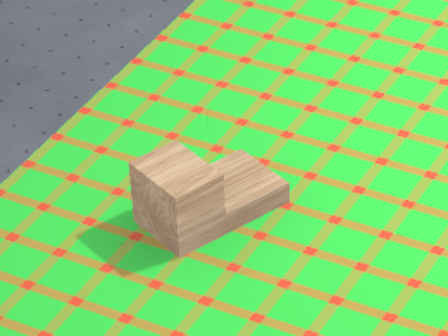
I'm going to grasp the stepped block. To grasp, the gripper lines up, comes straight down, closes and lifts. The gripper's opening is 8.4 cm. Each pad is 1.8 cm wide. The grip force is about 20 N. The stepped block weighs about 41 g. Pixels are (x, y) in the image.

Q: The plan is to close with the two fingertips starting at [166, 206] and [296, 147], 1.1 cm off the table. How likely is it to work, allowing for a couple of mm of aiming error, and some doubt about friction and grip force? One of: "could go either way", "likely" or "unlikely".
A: unlikely
